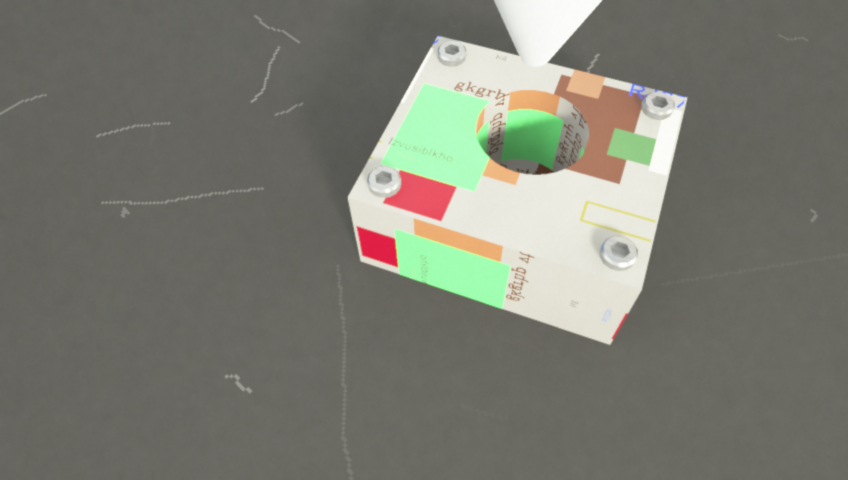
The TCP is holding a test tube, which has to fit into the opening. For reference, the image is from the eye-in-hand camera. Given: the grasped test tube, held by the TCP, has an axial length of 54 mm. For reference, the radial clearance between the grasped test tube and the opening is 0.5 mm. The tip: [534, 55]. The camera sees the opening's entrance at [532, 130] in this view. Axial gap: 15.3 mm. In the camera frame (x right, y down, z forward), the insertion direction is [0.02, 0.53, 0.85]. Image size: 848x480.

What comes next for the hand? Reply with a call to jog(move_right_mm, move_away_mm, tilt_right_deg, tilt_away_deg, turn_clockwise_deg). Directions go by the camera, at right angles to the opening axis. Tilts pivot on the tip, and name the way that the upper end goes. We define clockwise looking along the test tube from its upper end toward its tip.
jog(2.0, -5.2, 0, 3, 0)
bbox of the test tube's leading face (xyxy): [520, 45, 549, 66]
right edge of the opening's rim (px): [589, 138]
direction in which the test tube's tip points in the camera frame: [0.03, 0.49, 0.87]
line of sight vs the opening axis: 43 degrees
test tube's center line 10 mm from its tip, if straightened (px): [541, 12]
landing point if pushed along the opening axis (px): [525, 111]
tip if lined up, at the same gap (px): [542, 75]
